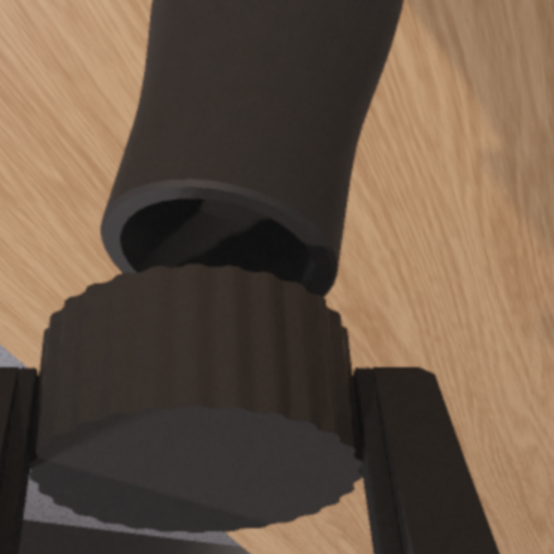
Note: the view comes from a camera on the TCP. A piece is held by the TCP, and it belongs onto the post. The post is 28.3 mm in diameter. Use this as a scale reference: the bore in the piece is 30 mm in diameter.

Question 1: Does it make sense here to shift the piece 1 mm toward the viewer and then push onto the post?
No. Tilt the piece's rear end 12° to the left, pivoting on its leading end. Then make that move, and guide it straight on.
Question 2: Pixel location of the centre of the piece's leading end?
(195,347)
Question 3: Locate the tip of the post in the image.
(216,259)
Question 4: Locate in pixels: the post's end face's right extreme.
(329,286)
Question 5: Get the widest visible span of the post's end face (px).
232 px
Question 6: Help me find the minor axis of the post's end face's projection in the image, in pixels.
126 px
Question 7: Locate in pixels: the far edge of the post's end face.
(203,315)
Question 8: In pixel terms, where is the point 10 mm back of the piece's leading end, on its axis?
(195,433)
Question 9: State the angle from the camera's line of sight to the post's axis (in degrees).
57°
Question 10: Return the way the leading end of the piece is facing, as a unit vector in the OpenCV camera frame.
[0.00, -0.79, 0.61]
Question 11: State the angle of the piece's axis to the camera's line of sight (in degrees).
61°
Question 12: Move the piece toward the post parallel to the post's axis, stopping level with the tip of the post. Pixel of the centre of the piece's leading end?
(215,264)
